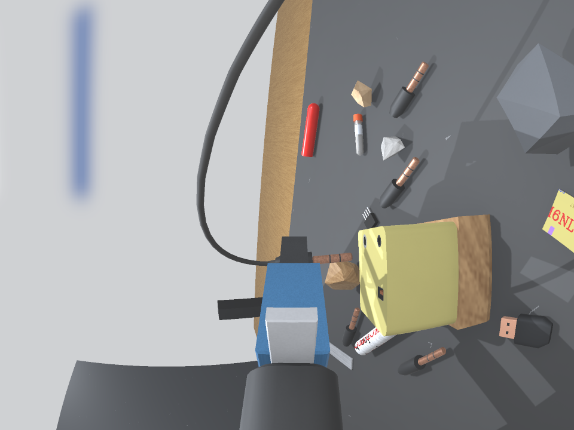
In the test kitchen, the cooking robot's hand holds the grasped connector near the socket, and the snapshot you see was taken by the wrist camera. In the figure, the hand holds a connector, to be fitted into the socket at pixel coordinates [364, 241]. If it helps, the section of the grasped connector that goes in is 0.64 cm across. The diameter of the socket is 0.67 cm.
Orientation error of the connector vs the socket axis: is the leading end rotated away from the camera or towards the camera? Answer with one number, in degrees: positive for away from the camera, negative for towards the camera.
-2

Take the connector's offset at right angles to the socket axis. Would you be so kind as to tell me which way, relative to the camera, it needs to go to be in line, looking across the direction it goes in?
Toward the camera

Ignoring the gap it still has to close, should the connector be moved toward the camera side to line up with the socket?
Yes
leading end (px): (352, 256)
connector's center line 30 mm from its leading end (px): (312, 260)
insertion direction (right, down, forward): [1.00, -0.05, -0.06]
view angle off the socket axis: 76 degrees
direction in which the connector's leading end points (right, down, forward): [0.99, -0.09, -0.08]
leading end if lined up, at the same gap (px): (354, 241)
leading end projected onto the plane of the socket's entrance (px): (361, 255)
